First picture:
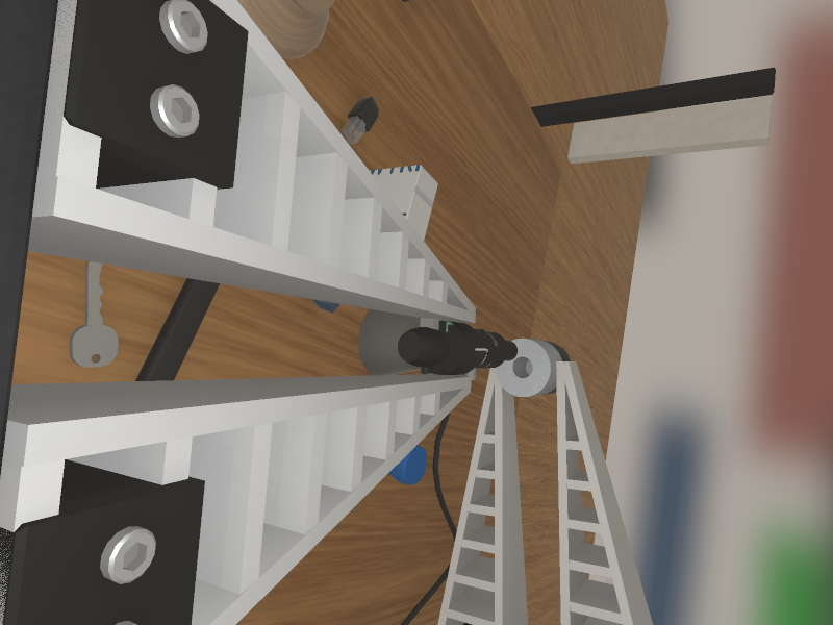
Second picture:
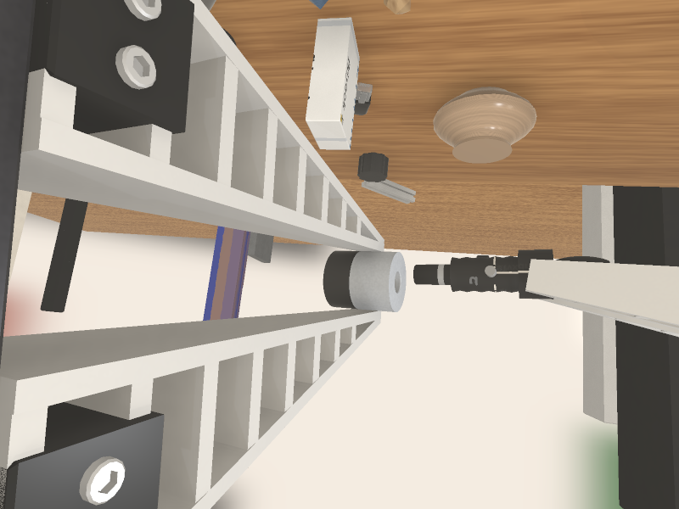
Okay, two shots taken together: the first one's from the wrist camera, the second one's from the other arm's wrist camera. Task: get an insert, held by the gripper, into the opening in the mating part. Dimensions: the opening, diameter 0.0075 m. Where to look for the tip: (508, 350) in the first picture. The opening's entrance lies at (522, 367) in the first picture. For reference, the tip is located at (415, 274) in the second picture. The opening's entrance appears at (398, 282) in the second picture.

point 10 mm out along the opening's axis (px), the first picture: (510, 367)
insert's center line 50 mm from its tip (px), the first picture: (428, 347)
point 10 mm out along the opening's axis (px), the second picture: (426, 283)
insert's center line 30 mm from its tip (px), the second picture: (506, 274)
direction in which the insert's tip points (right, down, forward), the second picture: [-0.91, 0.02, 0.42]
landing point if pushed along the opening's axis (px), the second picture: (403, 274)
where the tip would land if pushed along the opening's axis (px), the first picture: (513, 351)
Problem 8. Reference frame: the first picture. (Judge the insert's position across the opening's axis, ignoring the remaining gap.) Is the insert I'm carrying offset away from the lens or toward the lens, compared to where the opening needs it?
It's offset away from the lens.
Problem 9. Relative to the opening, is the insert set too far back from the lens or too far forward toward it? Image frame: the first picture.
Too far back from the lens, 3.2 mm.
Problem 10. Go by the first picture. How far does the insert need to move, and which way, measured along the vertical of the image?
5.8 mm toward the bottom
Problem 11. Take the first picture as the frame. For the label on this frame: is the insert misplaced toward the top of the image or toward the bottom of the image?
Top
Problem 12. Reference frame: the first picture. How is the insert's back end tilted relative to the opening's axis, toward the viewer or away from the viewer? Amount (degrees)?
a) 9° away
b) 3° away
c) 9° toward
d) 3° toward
b
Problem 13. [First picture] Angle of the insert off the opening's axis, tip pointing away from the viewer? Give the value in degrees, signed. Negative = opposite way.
-3
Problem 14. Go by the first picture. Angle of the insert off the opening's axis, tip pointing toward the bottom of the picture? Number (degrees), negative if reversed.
0
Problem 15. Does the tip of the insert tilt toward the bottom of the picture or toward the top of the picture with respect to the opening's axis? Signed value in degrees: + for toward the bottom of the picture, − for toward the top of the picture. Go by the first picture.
0
